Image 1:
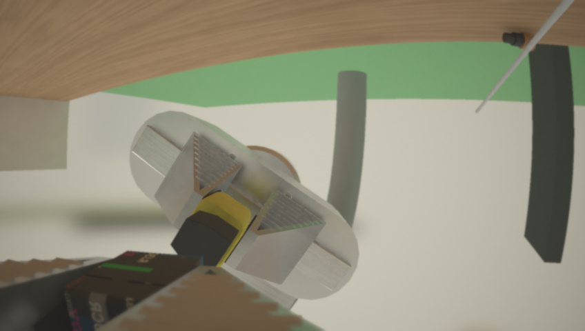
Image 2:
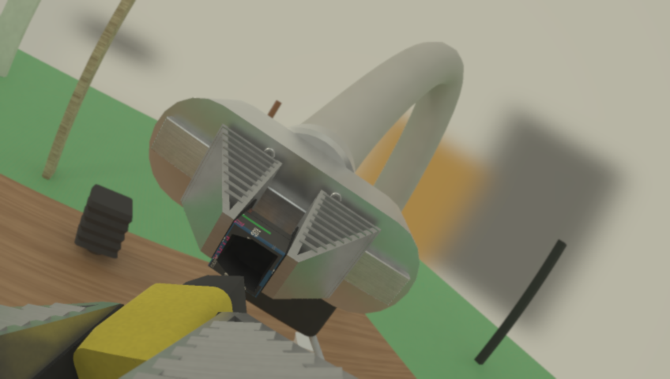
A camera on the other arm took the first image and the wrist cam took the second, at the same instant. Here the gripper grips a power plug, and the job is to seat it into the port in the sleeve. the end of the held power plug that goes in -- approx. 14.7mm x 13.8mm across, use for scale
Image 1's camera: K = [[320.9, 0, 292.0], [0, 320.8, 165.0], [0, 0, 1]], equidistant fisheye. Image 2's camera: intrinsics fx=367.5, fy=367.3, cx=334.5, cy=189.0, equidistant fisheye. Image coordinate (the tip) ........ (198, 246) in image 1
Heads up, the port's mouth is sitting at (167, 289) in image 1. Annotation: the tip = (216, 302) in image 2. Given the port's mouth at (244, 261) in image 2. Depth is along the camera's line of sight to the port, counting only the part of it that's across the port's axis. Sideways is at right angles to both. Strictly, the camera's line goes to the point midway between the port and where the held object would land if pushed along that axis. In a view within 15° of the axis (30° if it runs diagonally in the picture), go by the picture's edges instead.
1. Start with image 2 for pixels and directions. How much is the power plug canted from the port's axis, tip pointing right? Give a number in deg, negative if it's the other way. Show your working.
Tip at (216, 302)
10 mm back along its center line: (202, 320)
If it were straight, that would be at (203, 321)
The difference has a component of 1.2 px left
At about 4.4 px/mm, that's 1.2 / 4.4 = 0.3 mm
Its tail end leans asin(0.3 / 10) = 2° that way, so its tip points right
So: 2

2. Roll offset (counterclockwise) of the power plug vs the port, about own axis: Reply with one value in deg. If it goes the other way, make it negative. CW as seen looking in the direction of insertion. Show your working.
Across its tip, its midline runs from (188, 300) to (246, 303)
Matched to the port, that would run from (191, 284) to (242, 319)
So it's rolled about 35° counterclockwise
So: 35

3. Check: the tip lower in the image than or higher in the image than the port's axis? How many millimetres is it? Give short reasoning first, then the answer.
Tip at (216, 302), port at (244, 261)
Gap along the axis ≈ 24.6 mm
Pushed straight in, it lands at (239, 268)
Its miss has a component of 7.8 px down in the image
Scale that way ≈ 3.18 px/mm
Offset = 7.8 / 3.18 = 2.5 mm
So: Lower, 2.5 mm

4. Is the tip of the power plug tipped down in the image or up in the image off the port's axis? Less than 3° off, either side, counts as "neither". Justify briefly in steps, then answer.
Tip at (216, 302)
10 mm back along its center line: (202, 320)
If it were straight, that would be at (203, 321)
The difference has a component of 1.0 px up in the image
At about 4.17 px/mm, that's 1.0 / 4.17 = 0.2 mm
Its tail end leans asin(0.2 / 10) = 1° that way, so its tip points down in the image
So: neither

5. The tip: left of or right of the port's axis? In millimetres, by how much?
Left, 1.7 mm

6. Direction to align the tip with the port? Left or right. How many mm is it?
Right, 1.7 mm
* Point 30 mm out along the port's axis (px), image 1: (204, 251)
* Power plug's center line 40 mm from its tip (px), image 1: (223, 220)
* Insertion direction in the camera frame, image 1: [-0.01, 0.02, -1.00]
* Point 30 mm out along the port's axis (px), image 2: (216, 302)
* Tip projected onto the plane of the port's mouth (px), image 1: (166, 276)
